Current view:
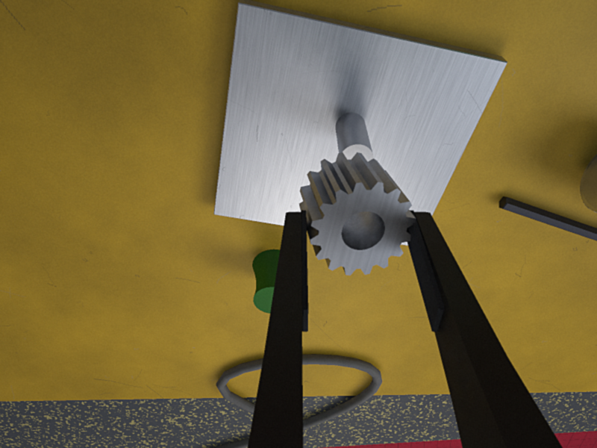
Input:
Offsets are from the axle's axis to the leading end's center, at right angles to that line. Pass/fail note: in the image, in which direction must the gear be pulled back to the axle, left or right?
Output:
Right
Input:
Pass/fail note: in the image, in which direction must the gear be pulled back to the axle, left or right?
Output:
Right
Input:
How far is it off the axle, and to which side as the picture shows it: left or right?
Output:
6 mm to the left
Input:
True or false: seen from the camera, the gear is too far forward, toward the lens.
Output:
True
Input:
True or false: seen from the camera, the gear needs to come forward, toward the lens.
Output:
False
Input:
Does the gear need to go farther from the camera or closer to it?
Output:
Farther from the camera, by 2 mm.
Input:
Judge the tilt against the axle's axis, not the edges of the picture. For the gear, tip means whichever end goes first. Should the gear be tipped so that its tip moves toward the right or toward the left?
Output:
Its tip should move toward the right.
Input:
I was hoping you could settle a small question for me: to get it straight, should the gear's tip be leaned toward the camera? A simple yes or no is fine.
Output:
Yes
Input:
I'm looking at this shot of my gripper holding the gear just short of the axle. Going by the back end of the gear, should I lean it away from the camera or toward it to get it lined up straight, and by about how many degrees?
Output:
Away from the camera, 7°
